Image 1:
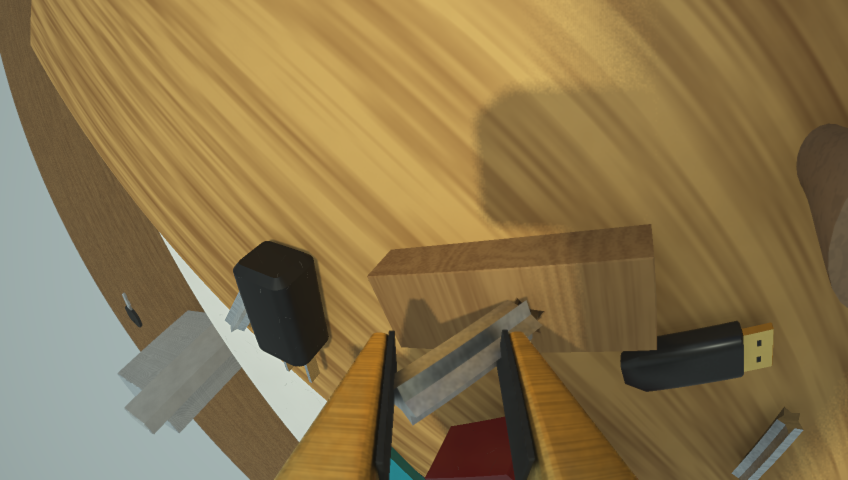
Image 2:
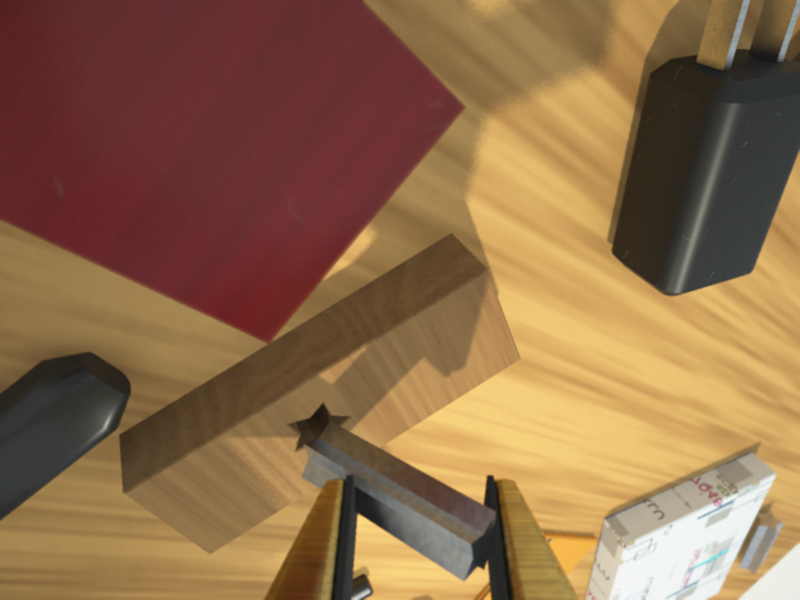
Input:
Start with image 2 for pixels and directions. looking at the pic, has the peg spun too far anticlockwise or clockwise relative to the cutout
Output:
clockwise
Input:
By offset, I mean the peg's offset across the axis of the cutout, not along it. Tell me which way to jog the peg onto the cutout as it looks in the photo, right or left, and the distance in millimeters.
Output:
Right, 1.1 millimeters
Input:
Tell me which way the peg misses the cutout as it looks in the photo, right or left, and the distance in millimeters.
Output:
Left, 1.1 millimeters
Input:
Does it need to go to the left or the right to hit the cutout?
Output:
right
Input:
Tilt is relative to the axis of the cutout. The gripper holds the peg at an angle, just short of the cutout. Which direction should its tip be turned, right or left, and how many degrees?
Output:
Right, 29 degrees
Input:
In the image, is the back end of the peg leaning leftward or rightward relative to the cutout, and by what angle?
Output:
Rightward, 29°
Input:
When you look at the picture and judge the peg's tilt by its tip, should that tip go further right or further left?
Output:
The tip should go further right.
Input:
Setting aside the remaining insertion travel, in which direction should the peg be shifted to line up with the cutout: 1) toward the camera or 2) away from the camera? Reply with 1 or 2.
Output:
1
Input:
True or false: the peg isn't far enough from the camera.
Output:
False
